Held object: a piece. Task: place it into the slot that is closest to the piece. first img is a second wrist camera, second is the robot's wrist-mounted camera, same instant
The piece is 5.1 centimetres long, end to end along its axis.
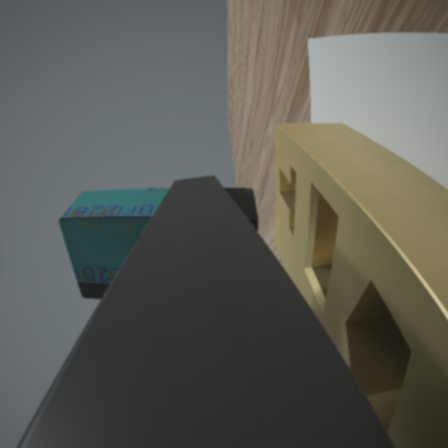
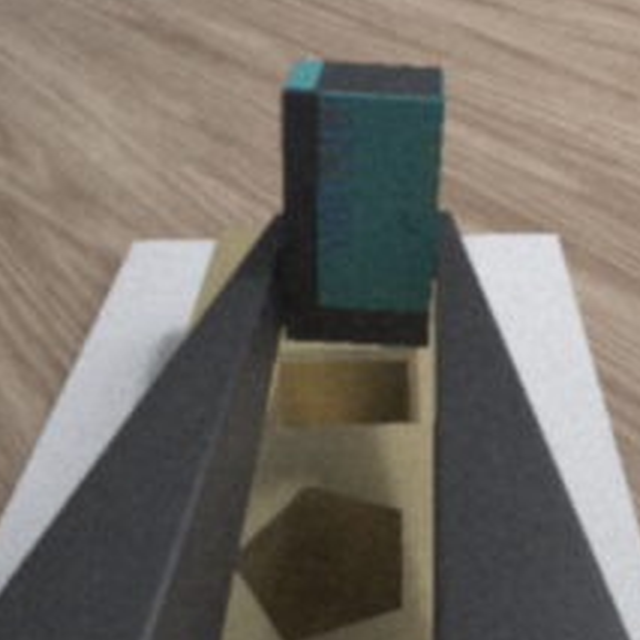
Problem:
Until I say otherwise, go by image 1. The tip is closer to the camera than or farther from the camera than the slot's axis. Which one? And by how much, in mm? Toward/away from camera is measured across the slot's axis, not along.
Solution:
closer, 6.8 mm
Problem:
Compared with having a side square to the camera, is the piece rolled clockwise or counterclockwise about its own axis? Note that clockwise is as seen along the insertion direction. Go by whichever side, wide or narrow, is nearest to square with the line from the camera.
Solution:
clockwise
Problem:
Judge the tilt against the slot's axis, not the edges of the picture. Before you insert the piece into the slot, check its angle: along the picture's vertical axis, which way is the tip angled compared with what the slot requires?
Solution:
Down
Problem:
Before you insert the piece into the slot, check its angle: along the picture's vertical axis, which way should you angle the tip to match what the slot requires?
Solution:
Up
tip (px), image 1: (253, 247)
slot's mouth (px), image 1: (318, 247)
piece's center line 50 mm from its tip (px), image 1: (84, 244)
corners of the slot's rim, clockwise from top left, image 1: (312, 189), (335, 219), (321, 305), (306, 267)
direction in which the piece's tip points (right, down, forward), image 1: [0.99, 0.02, -0.16]
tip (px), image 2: (359, 319)
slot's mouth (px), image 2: (340, 384)
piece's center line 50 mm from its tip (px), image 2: (366, 84)
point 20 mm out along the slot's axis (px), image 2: (335, 311)
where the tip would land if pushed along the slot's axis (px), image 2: (363, 399)
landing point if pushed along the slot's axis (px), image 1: (325, 241)
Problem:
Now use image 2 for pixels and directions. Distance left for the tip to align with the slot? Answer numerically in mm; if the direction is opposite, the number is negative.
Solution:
4.7
